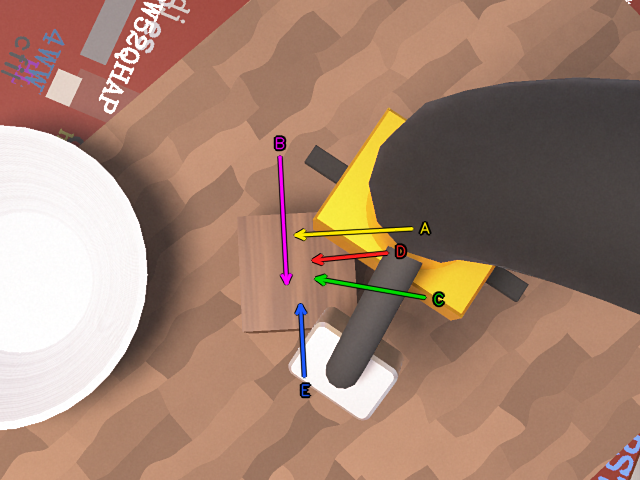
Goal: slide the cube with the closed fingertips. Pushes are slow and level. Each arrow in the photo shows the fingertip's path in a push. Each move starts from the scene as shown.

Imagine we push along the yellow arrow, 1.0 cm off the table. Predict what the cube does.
It slides, and turns counterclockwise by about 50° (seen from above).

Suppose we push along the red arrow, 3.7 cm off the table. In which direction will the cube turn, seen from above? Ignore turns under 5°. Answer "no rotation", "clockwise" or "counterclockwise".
counterclockwise
